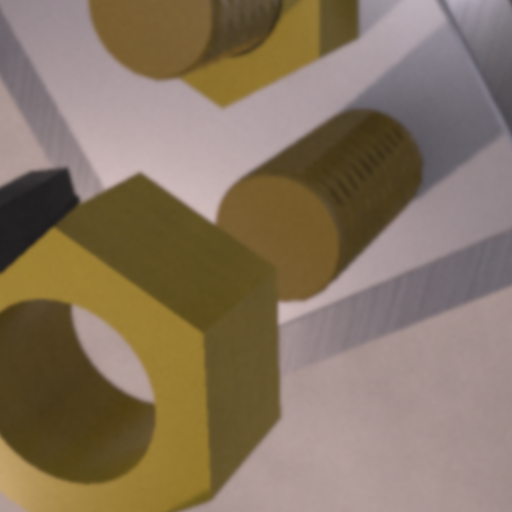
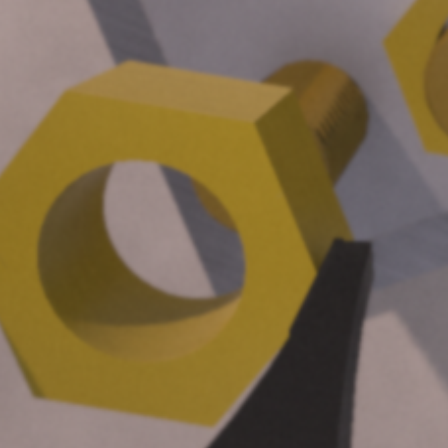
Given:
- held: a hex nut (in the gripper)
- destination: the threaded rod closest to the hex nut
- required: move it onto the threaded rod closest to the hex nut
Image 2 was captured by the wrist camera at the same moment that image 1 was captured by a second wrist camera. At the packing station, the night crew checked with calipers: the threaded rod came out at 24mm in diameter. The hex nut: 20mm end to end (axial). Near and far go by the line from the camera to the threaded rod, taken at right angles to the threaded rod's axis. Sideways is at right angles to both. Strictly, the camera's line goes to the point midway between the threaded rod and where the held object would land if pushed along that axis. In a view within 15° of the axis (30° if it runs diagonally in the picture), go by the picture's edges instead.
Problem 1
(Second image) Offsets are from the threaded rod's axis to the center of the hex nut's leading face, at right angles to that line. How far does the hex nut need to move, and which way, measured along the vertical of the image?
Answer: 3.8 mm toward the bottom
